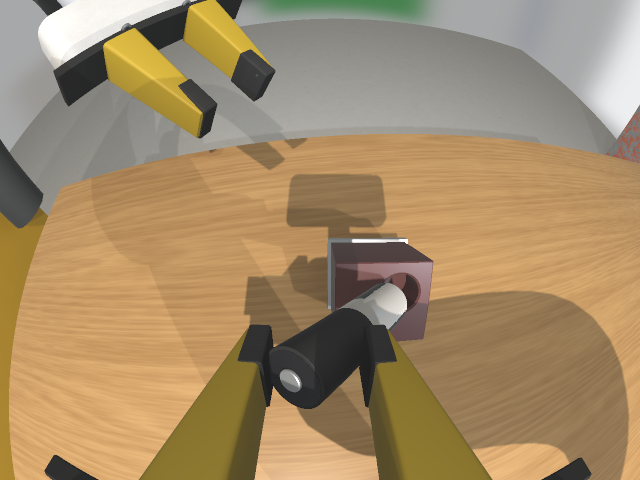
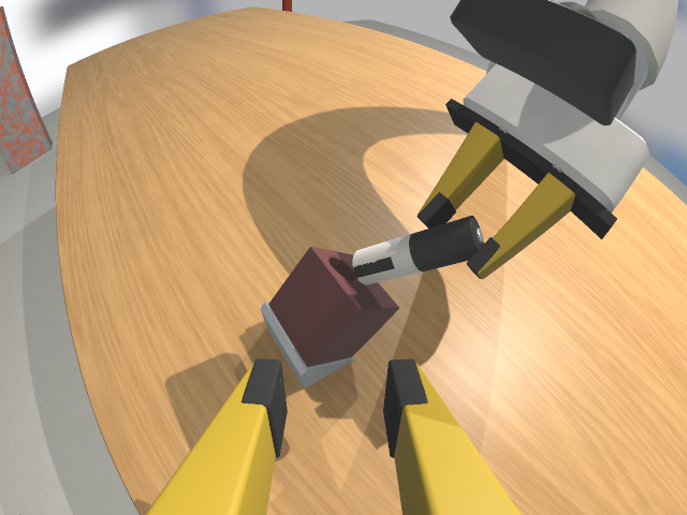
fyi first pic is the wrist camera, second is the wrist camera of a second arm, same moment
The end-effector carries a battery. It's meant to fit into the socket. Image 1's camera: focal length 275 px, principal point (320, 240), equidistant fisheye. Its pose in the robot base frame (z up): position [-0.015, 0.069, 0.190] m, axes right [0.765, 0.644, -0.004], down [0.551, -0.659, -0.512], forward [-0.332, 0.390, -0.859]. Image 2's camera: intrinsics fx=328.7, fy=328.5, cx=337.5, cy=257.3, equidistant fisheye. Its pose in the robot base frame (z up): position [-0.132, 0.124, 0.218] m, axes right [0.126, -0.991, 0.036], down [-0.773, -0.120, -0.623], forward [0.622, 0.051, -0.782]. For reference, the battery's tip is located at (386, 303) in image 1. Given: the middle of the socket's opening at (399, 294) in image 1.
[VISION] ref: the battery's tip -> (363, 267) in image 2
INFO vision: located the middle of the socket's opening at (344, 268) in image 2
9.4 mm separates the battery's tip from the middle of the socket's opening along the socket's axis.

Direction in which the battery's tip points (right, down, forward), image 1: [0.57, -0.12, 0.82]
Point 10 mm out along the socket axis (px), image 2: (354, 256)
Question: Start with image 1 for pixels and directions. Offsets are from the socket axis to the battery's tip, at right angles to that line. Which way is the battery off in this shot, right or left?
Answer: It's off to the left.
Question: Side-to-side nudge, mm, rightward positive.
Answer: 9 mm
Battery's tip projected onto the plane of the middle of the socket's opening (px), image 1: (382, 296)
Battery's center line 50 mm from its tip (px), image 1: (330, 350)
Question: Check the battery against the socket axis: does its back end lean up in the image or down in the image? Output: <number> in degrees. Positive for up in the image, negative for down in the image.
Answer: 2
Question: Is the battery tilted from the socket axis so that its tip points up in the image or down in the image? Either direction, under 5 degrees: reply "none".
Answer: none
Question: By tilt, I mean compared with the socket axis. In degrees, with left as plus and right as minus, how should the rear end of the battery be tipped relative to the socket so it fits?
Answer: -35°
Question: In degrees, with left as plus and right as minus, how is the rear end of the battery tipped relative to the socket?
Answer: +35°
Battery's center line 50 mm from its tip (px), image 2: (442, 245)
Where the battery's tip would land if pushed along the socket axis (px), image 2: (353, 278)
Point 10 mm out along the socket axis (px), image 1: (405, 301)
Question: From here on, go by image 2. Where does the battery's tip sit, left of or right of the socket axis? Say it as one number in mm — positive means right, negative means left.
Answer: 8
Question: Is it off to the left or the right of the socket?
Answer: right
